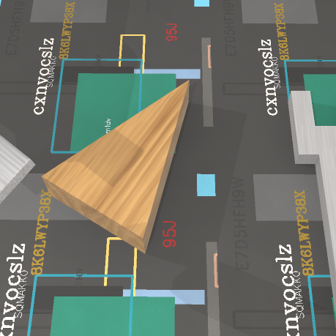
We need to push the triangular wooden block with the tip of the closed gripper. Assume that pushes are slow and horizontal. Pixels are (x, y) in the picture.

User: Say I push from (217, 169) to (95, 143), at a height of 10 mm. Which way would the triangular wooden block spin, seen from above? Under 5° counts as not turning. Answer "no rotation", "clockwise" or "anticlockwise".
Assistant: anticlockwise
